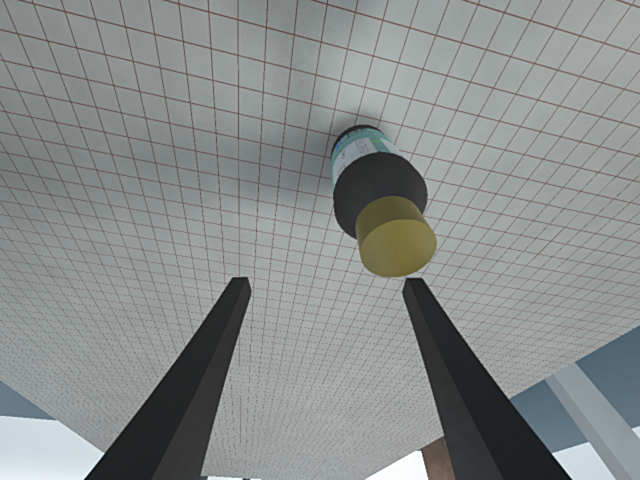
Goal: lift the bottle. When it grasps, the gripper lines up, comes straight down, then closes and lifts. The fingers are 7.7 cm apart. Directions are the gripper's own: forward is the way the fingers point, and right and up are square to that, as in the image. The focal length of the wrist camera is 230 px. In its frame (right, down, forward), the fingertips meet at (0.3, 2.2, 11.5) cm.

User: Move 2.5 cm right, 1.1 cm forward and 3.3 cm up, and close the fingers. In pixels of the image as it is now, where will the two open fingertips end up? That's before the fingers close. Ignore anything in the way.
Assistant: (296, 216) and (469, 215)

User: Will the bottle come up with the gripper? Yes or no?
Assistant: Yes
